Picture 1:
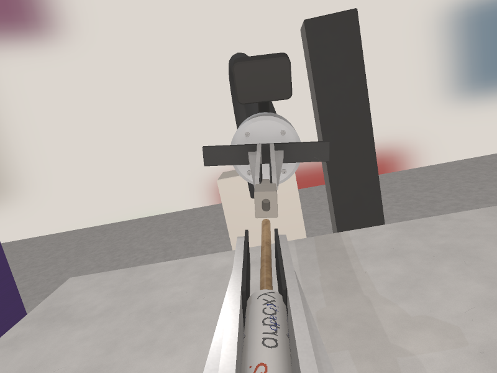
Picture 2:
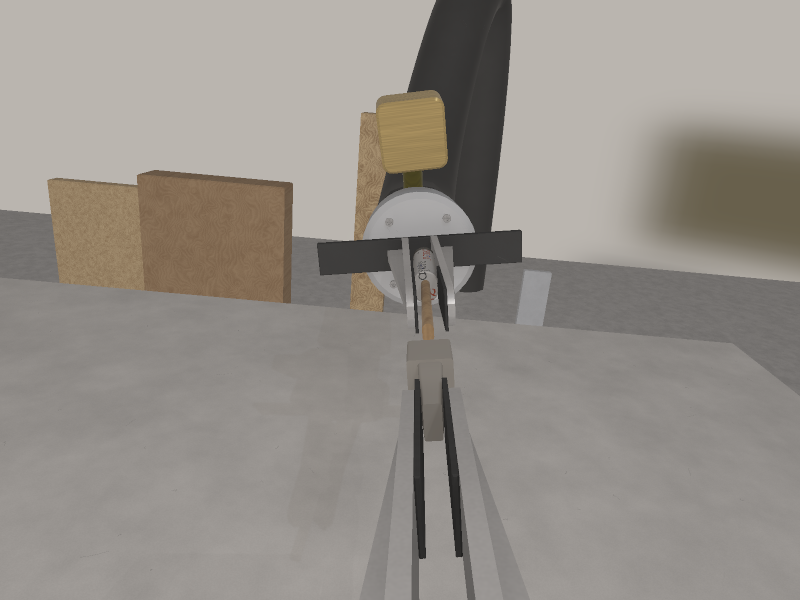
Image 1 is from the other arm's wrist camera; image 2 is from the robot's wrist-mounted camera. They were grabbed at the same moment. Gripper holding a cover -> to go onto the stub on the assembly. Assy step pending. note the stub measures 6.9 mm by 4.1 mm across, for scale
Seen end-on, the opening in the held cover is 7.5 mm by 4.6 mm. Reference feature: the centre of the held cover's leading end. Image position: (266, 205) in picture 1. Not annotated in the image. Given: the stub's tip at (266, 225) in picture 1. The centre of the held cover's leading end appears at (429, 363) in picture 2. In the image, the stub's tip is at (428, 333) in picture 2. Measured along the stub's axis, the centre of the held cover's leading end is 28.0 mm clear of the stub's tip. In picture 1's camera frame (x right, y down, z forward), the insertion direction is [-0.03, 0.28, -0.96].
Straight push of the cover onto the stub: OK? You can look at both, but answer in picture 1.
Yes. It's lined up and straight, so guide it straight on.
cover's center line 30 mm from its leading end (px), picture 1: (266, 188)
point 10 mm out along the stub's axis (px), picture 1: (266, 217)
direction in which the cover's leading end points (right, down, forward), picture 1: [-0.03, 0.28, -0.96]
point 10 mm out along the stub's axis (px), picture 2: (428, 343)
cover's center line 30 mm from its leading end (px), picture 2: (432, 410)
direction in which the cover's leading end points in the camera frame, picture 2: [0.02, -0.26, 0.96]
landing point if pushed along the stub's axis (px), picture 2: (428, 332)
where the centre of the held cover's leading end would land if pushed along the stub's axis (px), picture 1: (266, 225)
